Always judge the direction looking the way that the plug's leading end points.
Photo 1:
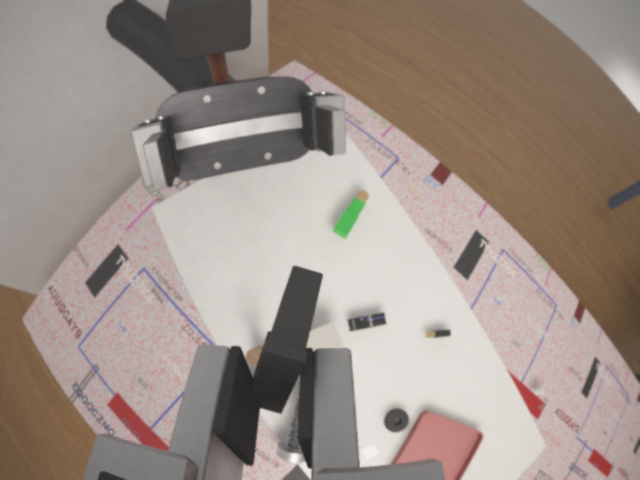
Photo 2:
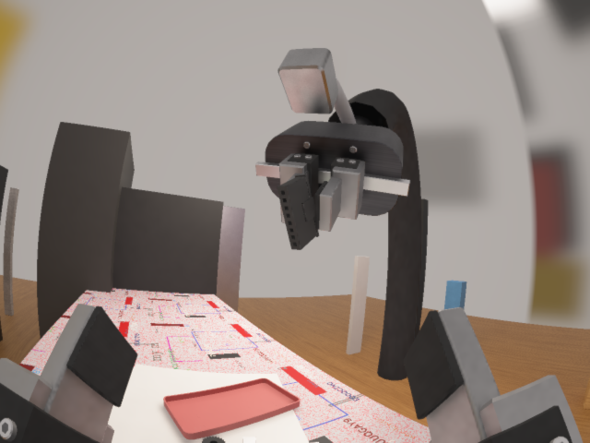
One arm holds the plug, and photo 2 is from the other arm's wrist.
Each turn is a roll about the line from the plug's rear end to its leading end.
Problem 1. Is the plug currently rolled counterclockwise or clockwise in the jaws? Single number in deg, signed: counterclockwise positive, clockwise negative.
-14
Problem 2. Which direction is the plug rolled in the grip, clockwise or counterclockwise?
Clockwise
